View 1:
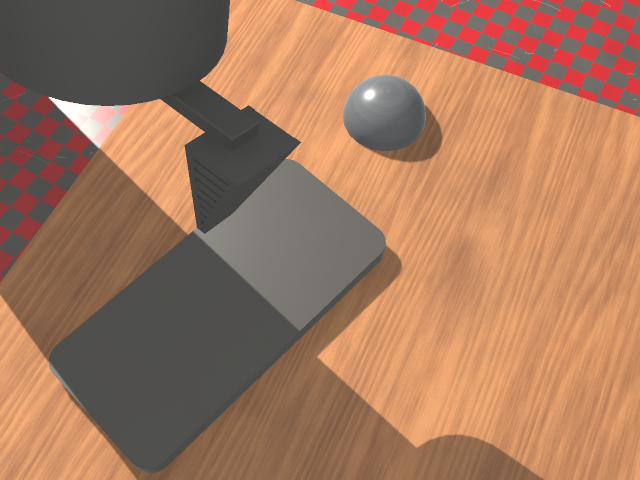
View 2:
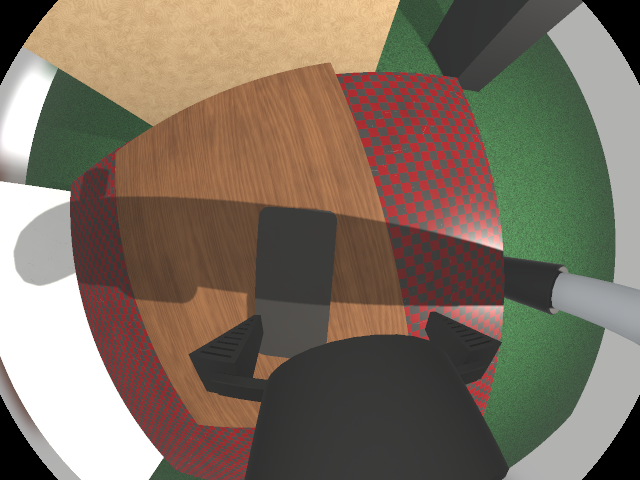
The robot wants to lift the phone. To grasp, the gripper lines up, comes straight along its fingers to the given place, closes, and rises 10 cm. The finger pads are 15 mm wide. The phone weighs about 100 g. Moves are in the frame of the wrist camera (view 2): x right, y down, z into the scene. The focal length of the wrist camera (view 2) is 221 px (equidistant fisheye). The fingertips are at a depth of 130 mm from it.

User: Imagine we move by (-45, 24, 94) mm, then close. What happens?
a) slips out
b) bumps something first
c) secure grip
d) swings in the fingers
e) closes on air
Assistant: c
